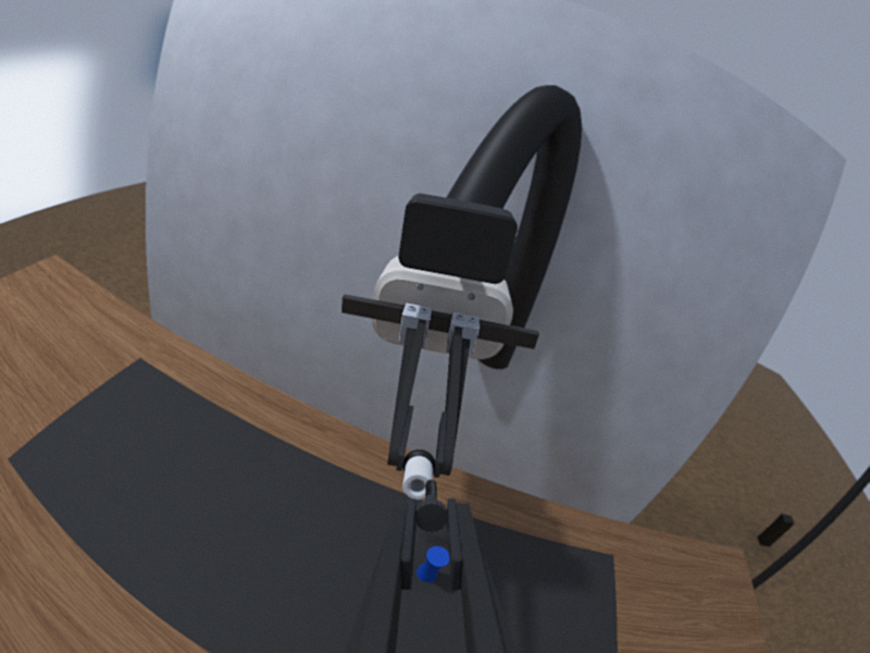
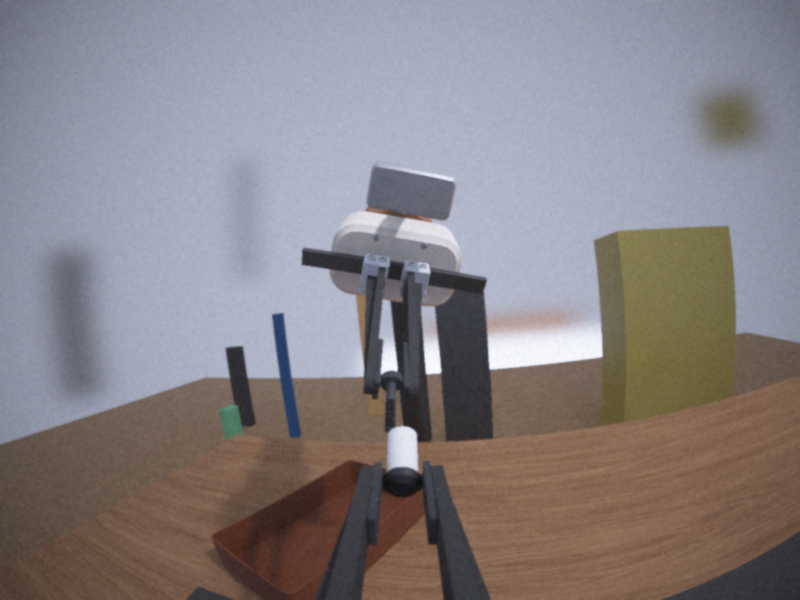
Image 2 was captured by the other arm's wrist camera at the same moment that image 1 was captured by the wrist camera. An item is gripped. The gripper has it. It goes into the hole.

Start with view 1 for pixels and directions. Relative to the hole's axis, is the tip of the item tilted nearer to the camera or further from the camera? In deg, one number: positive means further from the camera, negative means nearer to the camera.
3.4
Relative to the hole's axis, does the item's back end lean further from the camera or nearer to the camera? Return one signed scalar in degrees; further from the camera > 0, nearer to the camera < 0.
-3.4
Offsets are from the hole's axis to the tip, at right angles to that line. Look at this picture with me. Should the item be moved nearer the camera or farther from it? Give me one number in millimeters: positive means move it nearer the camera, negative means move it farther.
-1.6 mm
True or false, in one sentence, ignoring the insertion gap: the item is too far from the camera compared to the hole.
False, it is not too far from the camera.
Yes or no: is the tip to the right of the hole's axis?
yes
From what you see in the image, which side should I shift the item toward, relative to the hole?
The left
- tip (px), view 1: [431, 484]
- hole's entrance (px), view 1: [417, 487]
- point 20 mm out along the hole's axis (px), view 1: [415, 514]
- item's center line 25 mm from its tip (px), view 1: [431, 514]
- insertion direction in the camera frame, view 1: [-0.01, -0.02, 1.00]
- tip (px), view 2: [389, 430]
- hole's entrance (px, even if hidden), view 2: [402, 435]
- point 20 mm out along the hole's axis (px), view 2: [402, 397]
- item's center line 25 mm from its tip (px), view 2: [391, 382]
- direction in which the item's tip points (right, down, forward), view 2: [-0.01, 0.52, -0.85]
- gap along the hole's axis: 0.3 mm
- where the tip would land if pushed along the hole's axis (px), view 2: [389, 431]
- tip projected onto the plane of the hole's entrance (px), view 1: [431, 483]
